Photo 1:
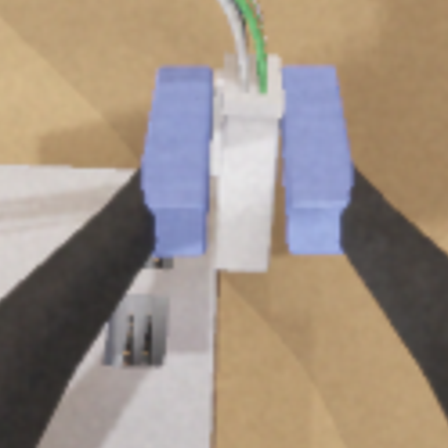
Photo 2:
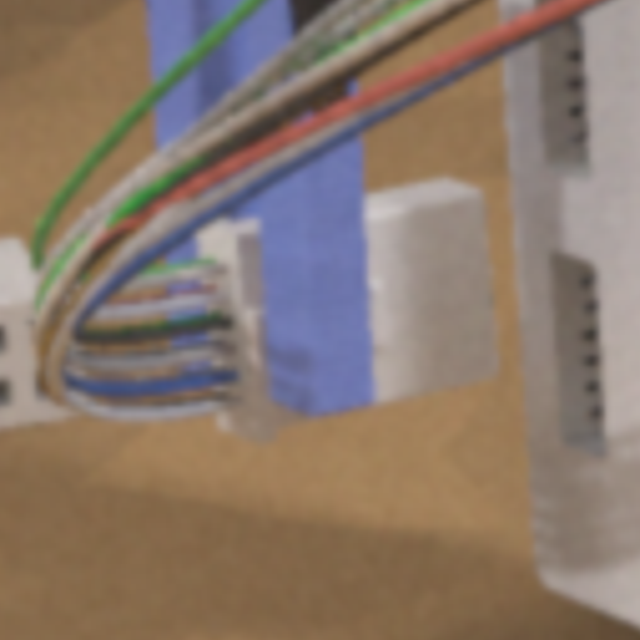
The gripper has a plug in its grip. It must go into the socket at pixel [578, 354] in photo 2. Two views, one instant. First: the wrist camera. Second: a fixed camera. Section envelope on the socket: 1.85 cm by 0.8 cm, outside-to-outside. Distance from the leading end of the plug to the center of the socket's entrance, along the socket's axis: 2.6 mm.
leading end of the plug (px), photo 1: [240, 243]
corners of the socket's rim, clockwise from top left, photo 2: [549, 248], [596, 263], [607, 460], [560, 443]
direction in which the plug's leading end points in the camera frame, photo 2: [0.84, -0.27, 0.46]
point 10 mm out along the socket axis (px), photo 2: [487, 374]

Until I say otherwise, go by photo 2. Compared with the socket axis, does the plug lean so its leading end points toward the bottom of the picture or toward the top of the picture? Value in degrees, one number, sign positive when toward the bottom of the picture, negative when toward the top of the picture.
-1
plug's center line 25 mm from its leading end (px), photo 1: [252, 84]

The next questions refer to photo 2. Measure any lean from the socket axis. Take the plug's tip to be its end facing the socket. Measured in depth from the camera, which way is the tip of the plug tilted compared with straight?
Toward the camera

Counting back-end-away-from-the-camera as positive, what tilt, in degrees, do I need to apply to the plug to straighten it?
-2 degrees

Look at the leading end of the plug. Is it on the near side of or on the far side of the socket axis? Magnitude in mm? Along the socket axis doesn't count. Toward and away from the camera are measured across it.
far side, 11.5 mm

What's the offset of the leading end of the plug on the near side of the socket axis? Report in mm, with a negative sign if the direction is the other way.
-11.5
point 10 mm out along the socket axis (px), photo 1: [149, 180]
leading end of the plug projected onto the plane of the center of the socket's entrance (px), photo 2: [496, 273]
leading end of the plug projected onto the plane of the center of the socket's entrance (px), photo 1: [240, 258]
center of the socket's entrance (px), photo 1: [149, 239]
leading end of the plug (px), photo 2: [473, 278]
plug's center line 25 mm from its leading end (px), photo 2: [238, 330]

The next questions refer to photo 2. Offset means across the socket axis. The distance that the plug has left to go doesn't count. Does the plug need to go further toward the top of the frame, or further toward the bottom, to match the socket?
Further toward the bottom

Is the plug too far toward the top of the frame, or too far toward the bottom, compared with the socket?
Too far toward the top

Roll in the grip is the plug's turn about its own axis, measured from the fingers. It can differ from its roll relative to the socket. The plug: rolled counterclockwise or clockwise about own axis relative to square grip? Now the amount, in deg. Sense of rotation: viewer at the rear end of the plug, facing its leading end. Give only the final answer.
counterclockwise, 1°

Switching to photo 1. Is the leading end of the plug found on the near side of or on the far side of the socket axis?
near side

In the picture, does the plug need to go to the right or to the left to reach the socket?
It needs to go to the left.

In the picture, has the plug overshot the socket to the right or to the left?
It has overshot to the right.
